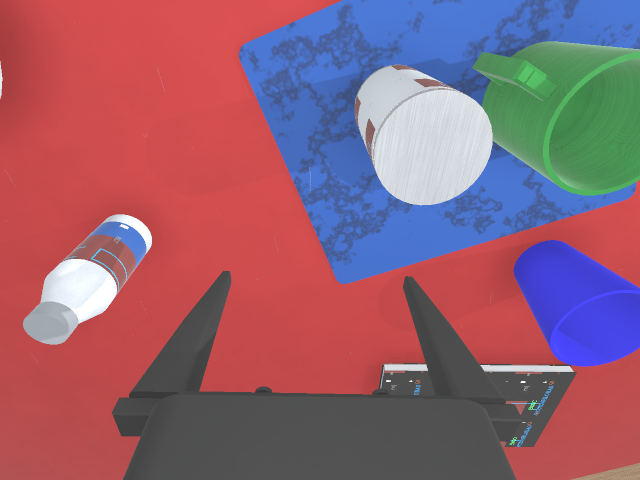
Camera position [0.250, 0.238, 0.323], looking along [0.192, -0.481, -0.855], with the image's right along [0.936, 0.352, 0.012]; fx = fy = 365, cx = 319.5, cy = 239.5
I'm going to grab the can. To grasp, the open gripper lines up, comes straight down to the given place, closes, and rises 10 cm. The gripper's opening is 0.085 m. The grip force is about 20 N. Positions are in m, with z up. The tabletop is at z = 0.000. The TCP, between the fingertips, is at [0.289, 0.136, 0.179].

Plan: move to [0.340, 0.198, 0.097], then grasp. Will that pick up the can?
Yes.
